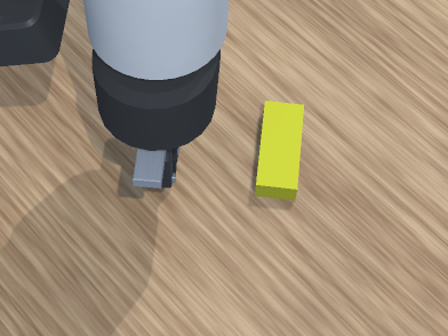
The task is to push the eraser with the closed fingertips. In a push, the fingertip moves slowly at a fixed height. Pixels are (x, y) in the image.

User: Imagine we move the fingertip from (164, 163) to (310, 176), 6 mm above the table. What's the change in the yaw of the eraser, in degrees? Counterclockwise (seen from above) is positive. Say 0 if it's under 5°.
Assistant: 54
